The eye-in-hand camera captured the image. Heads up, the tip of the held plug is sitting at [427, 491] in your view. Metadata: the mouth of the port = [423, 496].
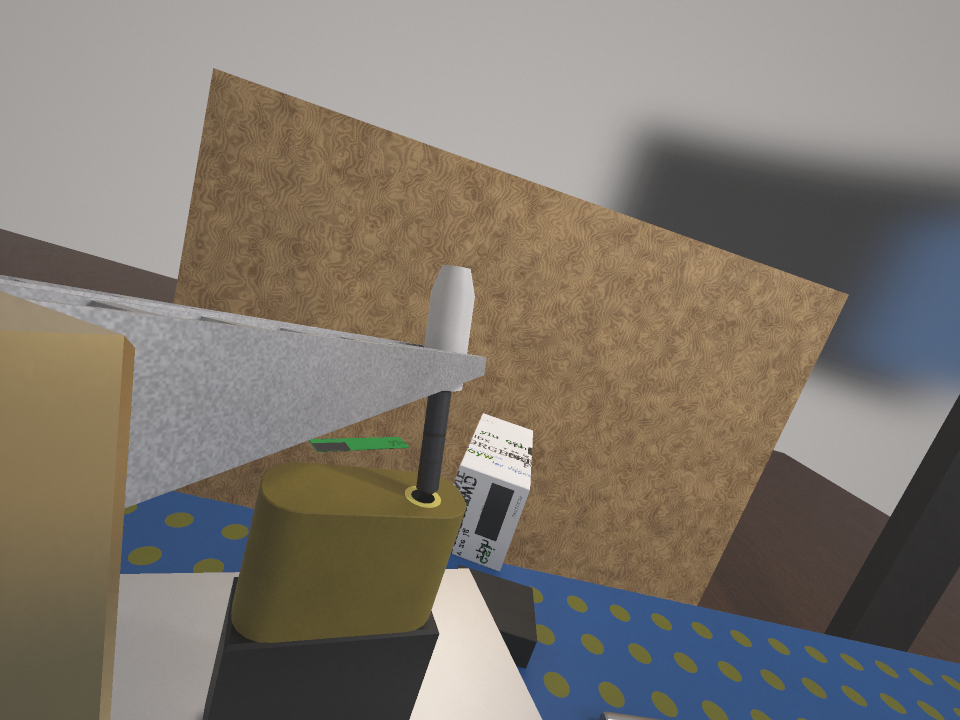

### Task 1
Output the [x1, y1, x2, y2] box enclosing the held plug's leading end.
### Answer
[419, 488, 434, 494]
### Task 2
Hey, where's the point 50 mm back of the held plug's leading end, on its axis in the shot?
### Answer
[450, 314]
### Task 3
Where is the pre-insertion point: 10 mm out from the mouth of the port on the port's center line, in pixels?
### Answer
[432, 465]
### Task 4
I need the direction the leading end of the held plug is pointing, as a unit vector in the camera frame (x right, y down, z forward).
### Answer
[-0.14, 0.99, 0.09]
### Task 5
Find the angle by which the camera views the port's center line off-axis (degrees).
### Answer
60°
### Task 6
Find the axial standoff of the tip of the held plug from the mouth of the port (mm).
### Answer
2.0 mm
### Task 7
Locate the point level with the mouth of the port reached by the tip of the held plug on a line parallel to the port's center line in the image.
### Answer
[425, 497]
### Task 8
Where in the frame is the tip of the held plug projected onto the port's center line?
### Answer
[424, 490]
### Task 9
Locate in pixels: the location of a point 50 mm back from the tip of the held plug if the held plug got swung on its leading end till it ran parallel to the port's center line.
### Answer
[480, 322]
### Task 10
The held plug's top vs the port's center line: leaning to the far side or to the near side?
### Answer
far side
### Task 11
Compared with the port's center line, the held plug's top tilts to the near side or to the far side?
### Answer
far side
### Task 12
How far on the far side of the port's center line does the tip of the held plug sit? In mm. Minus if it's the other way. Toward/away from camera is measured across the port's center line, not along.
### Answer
-0.1
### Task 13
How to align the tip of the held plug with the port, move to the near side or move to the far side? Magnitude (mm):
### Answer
far side, 0.1 mm
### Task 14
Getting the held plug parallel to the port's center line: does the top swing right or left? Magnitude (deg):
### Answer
right, 10°
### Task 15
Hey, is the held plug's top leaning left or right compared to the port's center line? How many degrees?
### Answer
left, 10°
